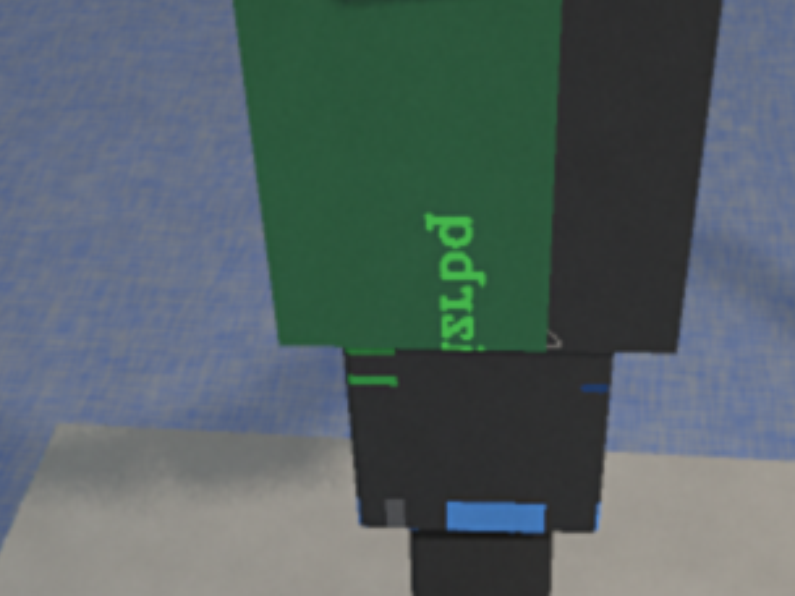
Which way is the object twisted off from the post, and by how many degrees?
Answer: Clockwise, 2°
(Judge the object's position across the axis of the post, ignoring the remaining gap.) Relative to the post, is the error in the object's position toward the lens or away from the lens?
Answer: Toward the lens
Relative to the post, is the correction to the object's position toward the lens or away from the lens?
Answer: Away from the lens
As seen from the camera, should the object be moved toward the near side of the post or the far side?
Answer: far
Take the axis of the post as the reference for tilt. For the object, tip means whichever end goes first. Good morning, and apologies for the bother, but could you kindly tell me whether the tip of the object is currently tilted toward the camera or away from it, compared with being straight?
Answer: Away
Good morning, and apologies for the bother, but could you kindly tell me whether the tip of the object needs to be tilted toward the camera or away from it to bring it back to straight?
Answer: Toward
